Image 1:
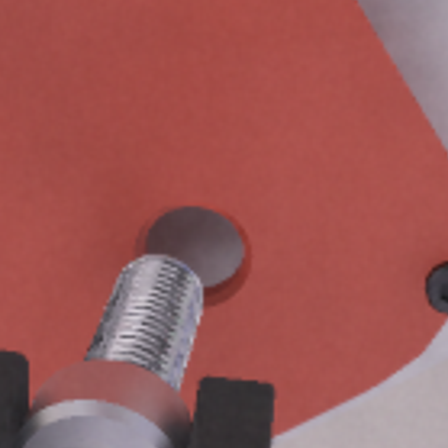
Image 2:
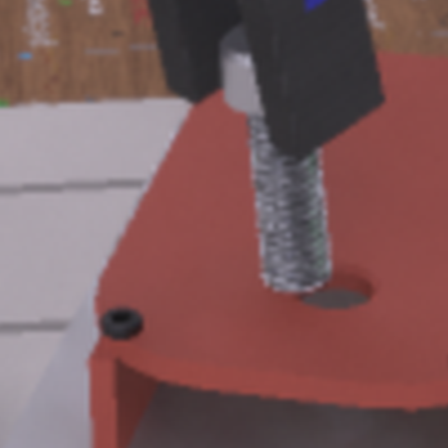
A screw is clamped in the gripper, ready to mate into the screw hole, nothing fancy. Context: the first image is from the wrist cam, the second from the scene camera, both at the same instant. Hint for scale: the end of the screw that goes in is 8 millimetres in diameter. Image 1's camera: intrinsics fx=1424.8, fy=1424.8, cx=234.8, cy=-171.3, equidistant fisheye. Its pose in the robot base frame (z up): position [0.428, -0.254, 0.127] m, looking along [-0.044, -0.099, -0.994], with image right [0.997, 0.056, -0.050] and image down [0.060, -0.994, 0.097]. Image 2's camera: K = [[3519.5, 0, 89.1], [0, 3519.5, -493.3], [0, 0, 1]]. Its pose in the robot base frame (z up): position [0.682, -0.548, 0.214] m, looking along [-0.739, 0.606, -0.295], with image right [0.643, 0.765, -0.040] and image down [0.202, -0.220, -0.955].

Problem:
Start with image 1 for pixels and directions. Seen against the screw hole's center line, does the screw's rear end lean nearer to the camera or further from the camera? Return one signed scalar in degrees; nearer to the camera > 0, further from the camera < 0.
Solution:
-3
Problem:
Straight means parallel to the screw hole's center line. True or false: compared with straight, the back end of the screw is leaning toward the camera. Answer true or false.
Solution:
false
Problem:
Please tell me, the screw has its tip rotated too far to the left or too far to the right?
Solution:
Too far to the right.
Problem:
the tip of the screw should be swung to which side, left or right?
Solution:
left
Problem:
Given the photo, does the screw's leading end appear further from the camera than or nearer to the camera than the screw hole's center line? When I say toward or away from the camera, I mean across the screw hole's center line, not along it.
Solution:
Further
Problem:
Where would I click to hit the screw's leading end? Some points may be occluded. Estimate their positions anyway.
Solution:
(160, 292)
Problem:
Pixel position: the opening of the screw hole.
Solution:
(192, 255)
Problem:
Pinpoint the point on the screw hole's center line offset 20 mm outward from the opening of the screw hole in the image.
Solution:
(172, 356)
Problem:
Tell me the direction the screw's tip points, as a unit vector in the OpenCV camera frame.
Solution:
[0.10, -0.14, 0.98]
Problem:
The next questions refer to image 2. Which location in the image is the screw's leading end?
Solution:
(297, 277)
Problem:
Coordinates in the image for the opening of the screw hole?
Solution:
(334, 285)
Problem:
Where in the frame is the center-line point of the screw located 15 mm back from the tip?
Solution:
(285, 159)
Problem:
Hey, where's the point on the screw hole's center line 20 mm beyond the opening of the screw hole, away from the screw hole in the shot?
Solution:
(331, 127)
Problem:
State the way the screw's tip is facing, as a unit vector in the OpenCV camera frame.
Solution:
[0.11, 0.95, 0.28]
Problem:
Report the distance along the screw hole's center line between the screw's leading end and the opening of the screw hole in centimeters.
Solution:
0.12 cm
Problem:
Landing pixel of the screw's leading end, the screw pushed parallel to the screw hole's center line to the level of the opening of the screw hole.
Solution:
(298, 287)
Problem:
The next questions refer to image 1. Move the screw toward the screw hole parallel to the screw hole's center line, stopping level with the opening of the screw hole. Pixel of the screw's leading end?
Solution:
(161, 287)
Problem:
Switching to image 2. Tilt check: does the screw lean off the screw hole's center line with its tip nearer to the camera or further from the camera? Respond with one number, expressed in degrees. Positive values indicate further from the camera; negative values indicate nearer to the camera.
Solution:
0
